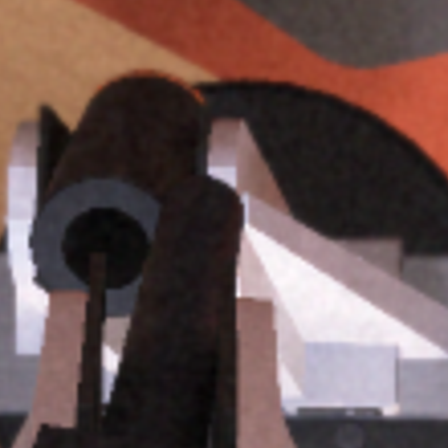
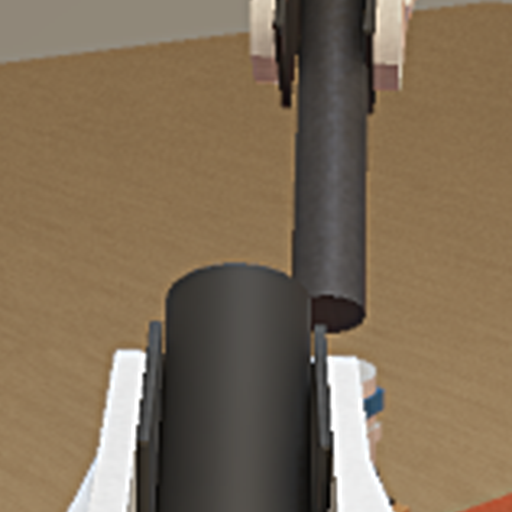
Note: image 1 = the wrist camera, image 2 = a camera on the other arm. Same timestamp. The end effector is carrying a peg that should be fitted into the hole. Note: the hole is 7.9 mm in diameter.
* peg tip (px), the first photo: [202, 215]
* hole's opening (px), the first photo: [105, 248]
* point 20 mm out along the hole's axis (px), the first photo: [70, 344]
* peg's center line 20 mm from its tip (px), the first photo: [182, 307]
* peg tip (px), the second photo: [327, 314]
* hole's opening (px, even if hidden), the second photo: [238, 298]
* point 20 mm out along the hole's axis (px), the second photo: [242, 127]
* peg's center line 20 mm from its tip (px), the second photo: [331, 146]
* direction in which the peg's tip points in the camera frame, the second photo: [-0.03, 0.86, -0.50]
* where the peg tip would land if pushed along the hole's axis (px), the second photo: [327, 319]
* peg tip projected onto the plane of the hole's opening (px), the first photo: [203, 213]
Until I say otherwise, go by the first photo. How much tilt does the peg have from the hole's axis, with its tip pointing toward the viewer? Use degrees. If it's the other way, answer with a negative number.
-1
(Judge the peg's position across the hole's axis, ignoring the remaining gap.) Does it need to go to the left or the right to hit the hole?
left
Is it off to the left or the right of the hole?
right
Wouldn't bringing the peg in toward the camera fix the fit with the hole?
No
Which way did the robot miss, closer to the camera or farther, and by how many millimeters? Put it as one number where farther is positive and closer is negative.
-6.0 mm
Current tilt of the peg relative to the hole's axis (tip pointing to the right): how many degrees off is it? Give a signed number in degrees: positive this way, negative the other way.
-1
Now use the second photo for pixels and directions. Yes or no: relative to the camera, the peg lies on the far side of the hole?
Yes
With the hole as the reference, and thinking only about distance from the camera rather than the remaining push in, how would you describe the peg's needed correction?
Closer to the camera
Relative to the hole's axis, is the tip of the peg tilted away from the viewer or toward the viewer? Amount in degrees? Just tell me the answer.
0°
